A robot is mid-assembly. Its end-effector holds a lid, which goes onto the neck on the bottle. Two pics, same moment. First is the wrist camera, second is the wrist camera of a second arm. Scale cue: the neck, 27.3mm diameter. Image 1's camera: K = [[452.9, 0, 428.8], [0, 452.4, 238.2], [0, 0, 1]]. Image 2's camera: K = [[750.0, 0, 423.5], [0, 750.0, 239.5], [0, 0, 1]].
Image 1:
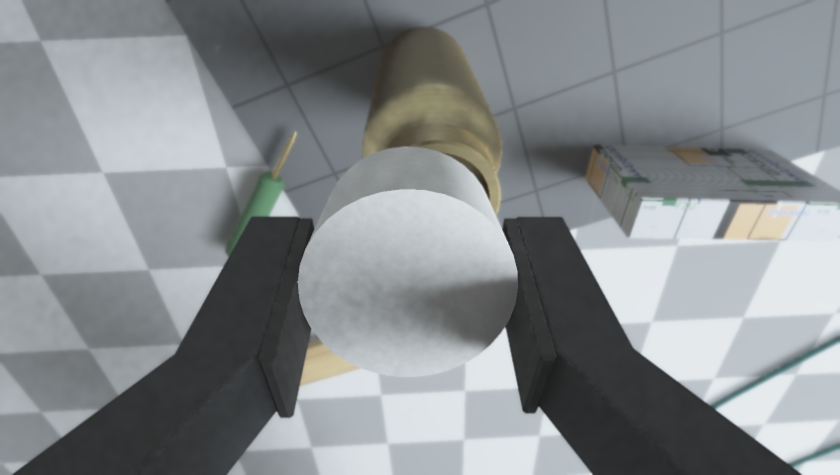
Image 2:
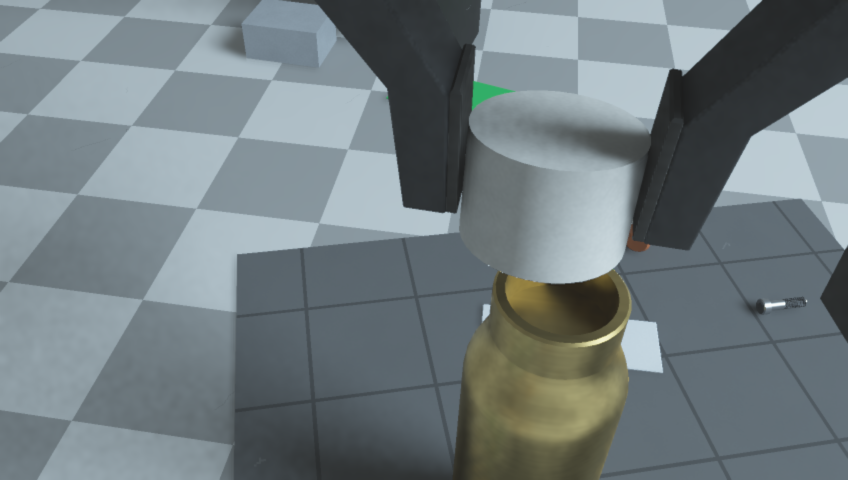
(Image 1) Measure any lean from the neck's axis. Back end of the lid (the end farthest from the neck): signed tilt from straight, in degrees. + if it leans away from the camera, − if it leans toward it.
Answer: -8°

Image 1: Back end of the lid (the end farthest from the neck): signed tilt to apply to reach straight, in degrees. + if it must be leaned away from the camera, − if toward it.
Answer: 8°

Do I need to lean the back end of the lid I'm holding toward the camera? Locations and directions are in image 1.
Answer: No.

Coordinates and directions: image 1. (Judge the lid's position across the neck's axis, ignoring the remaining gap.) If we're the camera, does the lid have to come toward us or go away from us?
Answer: away from us

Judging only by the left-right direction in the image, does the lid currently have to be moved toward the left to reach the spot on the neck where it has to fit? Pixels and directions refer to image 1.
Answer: No

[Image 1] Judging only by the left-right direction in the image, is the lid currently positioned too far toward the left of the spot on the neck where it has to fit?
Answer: Yes

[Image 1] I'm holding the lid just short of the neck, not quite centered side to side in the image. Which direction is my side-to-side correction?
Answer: Rightward.
